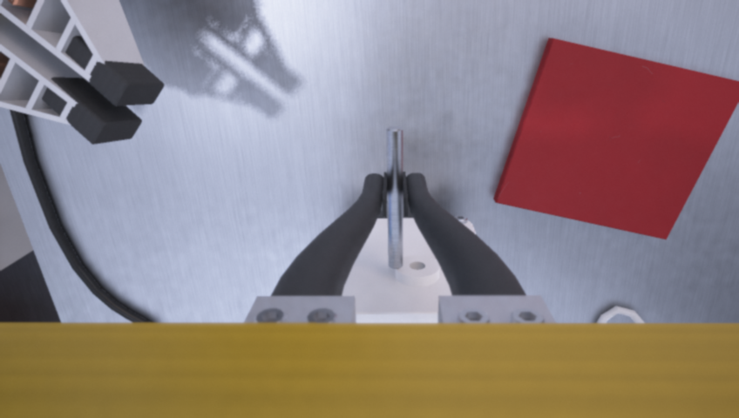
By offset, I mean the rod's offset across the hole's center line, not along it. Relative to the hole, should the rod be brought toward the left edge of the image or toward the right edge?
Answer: It should be brought toward the right edge.

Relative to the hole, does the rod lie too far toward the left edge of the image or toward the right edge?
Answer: It lies too far toward the left edge.

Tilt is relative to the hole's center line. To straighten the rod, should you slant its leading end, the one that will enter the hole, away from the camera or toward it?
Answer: toward

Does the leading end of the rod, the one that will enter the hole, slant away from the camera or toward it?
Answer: away
